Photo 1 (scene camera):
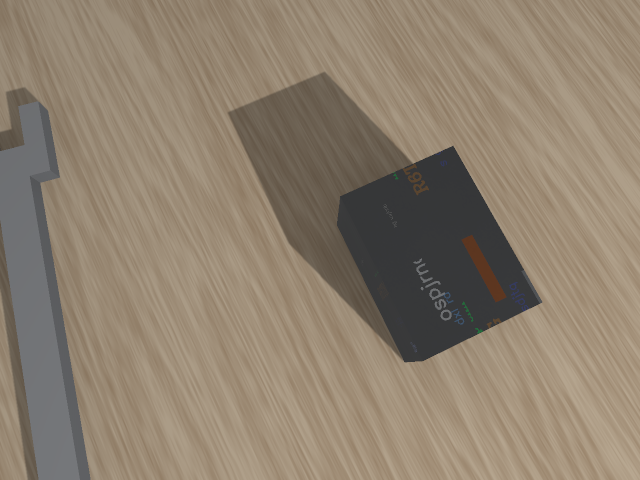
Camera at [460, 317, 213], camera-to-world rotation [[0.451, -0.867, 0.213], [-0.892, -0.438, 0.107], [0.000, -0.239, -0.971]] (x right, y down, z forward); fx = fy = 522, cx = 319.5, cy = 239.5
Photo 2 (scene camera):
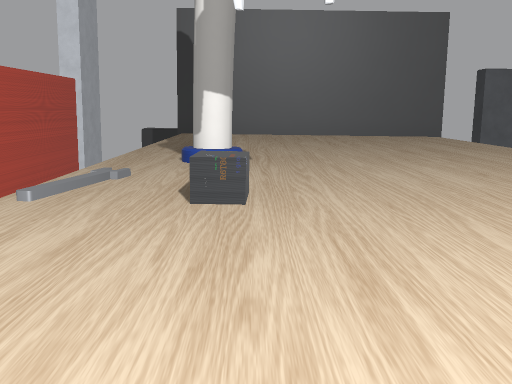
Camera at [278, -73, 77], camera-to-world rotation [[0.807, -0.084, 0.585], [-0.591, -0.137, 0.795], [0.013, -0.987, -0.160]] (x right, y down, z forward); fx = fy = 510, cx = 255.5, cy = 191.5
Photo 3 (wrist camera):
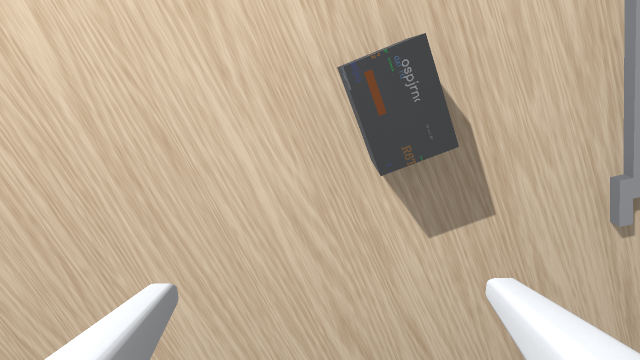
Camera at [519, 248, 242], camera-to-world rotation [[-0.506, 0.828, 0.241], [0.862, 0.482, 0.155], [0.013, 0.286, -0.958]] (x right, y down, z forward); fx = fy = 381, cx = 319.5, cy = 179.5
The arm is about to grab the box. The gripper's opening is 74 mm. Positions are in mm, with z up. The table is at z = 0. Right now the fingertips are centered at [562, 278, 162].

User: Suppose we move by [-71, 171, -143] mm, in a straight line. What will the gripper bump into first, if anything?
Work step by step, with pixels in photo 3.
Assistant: Path of the gripper's tip: [332, 290] to [615, 194]
Height above the table: 162 mm to 19 mm
Nothing is in the way.
Answer: Nothing

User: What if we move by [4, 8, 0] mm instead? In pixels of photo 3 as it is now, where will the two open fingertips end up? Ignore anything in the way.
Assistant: [201, 318] and [502, 312]

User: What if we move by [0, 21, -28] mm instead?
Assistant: [269, 272] and [501, 268]
